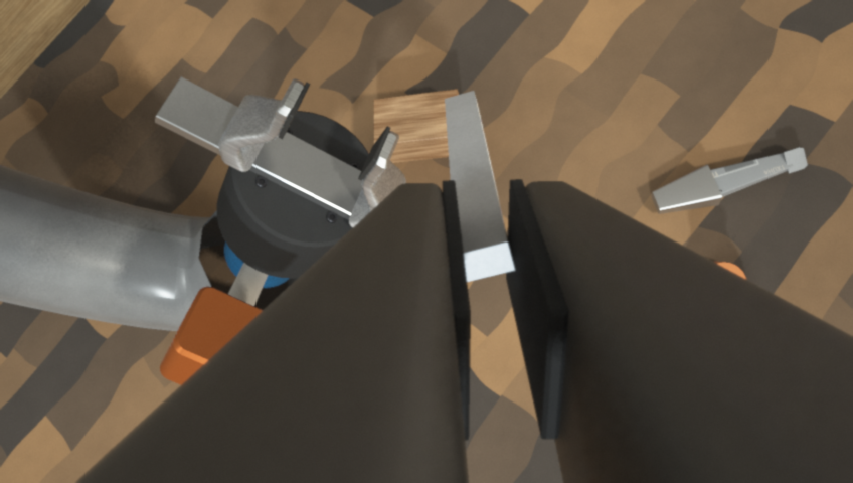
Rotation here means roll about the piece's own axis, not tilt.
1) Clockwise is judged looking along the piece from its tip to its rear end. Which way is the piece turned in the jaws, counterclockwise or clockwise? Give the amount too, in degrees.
clockwise, 15.4 degrees
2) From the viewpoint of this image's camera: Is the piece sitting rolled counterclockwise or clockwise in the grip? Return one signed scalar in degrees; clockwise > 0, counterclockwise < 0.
-15.4
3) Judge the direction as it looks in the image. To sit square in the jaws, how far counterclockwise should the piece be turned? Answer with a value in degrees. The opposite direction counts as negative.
-15.4
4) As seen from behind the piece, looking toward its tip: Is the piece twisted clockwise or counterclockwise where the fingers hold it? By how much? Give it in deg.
counterclockwise, 15.4 degrees
